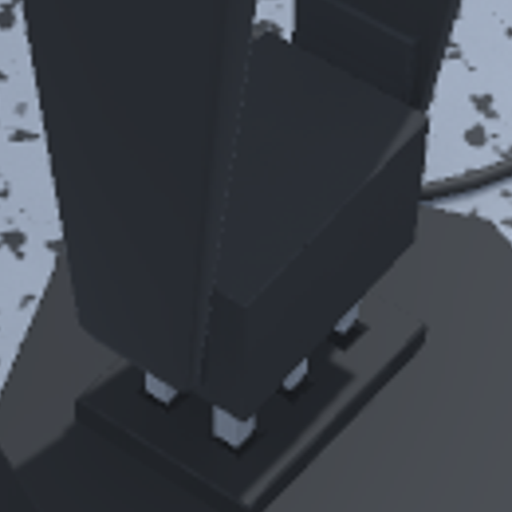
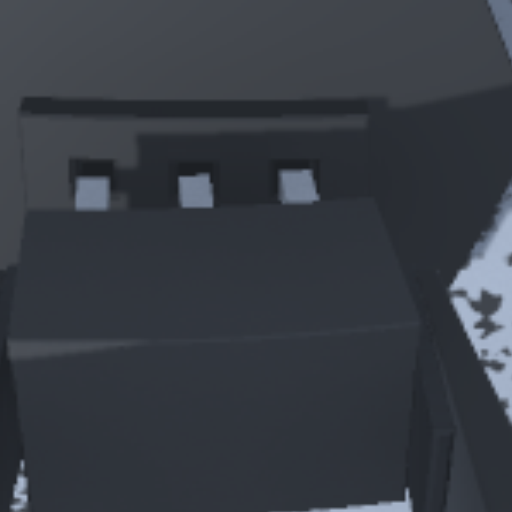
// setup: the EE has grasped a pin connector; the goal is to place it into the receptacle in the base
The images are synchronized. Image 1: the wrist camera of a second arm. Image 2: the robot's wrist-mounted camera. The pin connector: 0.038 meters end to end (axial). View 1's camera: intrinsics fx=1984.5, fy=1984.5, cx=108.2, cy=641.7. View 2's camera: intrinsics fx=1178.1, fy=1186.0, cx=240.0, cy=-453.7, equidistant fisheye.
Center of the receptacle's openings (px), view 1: x=254, y=359
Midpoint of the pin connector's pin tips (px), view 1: x=252, y=353
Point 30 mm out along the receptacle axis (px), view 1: x=268, y=202
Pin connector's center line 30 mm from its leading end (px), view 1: x=256, y=206
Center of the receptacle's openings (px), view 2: x=195, y=221
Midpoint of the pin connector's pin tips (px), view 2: x=195, y=228
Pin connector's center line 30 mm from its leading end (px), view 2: x=212, y=383
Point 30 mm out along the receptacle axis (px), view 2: x=188, y=375
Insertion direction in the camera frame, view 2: [-0.01, -0.01, 1.00]
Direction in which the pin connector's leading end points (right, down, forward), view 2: [-0.09, -0.01, 1.00]
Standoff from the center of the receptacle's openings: 1 mm
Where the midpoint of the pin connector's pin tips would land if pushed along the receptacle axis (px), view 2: x=195, y=223
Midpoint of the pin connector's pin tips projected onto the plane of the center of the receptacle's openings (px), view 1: x=252, y=359
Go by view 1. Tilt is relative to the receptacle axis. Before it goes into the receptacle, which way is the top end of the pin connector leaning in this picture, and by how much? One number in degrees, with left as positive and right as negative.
2.3°
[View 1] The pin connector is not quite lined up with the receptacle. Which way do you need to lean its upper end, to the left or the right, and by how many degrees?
To the right, 2.3°
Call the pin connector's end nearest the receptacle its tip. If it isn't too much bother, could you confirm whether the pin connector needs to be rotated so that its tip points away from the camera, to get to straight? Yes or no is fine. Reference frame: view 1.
No
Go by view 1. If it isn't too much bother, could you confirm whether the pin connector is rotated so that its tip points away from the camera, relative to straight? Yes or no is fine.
Yes
